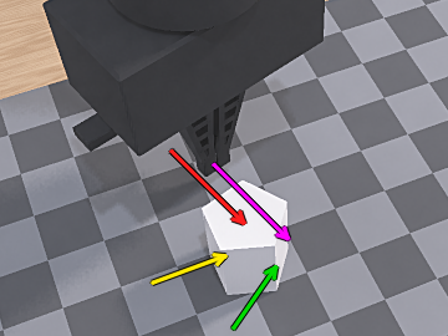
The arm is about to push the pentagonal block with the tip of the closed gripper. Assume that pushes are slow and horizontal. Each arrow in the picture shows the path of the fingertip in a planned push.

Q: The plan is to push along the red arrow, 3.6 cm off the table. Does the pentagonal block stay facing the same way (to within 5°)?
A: Yes
